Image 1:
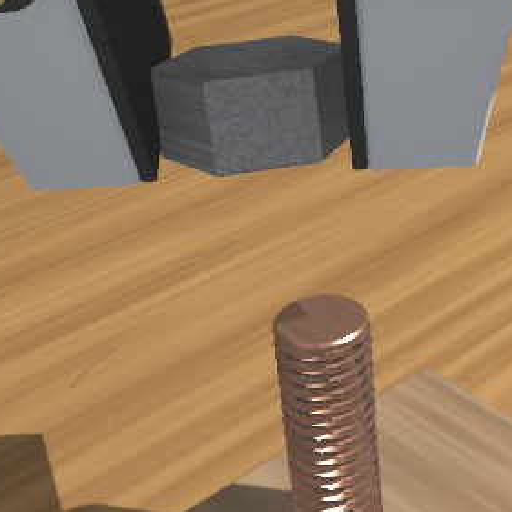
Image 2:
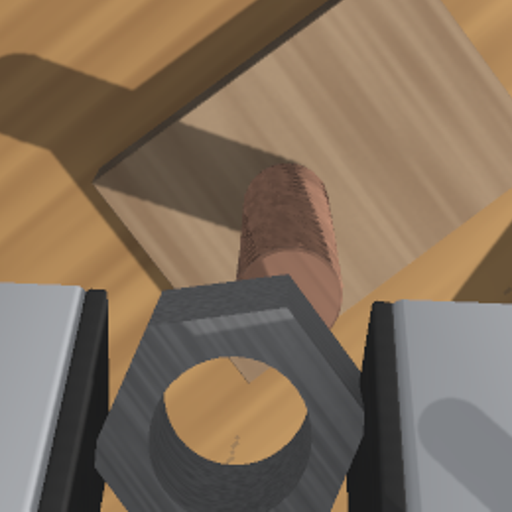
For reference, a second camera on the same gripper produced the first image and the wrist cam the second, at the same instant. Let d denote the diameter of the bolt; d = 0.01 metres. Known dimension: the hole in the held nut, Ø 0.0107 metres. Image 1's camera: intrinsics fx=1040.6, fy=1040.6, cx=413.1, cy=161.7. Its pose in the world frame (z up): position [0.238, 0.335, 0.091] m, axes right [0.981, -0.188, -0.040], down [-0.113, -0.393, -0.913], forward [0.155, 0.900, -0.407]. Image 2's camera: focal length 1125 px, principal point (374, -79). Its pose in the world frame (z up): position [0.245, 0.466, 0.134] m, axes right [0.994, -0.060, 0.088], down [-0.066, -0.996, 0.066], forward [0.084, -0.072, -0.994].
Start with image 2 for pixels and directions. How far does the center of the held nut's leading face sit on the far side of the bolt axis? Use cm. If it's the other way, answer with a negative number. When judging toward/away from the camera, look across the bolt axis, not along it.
-0.1

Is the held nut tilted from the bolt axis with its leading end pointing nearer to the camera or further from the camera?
Further

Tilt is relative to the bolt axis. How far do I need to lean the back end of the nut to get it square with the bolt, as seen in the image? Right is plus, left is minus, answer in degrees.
2°

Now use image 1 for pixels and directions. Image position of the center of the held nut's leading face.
(262, 145)

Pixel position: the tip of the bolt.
(320, 318)

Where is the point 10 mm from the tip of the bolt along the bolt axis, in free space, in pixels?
(313, 230)

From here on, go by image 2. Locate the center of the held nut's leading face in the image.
(237, 390)

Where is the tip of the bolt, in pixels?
(289, 299)

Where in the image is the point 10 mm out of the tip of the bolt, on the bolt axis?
(291, 349)

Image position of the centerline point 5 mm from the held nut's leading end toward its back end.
(233, 417)

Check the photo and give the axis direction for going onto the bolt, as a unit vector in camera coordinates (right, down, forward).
[-0.09, -0.07, 0.99]

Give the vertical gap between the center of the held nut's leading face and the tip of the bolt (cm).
1.9 cm

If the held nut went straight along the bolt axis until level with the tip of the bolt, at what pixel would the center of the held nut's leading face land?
(244, 289)

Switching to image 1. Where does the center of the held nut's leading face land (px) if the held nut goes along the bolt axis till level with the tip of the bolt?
(280, 316)

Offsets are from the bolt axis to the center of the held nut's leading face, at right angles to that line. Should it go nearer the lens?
Yes

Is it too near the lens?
No
